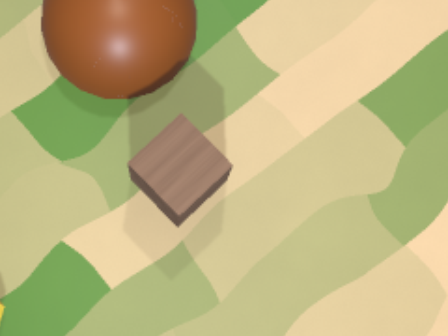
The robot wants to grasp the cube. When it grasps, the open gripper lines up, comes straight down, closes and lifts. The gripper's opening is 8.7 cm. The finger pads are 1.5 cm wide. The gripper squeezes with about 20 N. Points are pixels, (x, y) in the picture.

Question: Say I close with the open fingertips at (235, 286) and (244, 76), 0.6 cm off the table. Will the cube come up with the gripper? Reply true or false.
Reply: false
